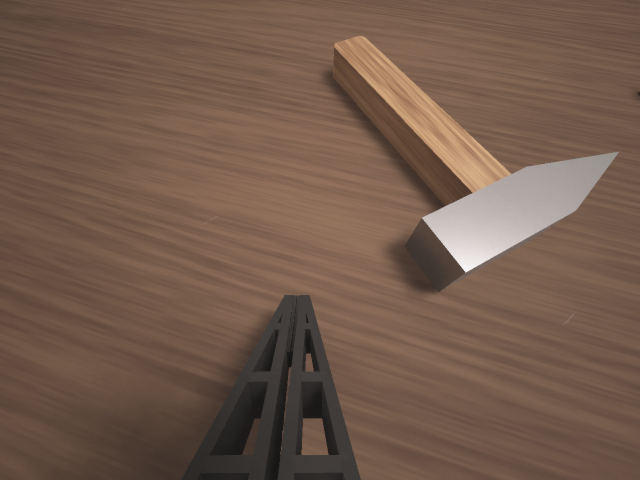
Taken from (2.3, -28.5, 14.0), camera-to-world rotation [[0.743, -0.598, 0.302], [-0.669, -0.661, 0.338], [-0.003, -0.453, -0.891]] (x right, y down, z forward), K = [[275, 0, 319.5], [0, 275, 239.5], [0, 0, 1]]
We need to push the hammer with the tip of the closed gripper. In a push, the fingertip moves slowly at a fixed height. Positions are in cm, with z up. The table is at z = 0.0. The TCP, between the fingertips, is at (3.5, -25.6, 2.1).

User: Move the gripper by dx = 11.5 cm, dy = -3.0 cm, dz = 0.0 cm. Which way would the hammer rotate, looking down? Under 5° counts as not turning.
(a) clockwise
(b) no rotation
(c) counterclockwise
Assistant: b

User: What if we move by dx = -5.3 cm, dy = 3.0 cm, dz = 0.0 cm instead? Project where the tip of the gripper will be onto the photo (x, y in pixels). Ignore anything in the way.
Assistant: (151, 333)

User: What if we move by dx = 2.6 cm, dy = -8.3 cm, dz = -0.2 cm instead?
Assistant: (497, 424)

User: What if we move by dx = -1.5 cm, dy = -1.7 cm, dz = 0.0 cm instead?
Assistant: (295, 358)

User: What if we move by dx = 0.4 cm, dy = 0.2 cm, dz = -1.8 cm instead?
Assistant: (304, 302)

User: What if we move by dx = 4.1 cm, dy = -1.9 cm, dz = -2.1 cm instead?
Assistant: (384, 287)
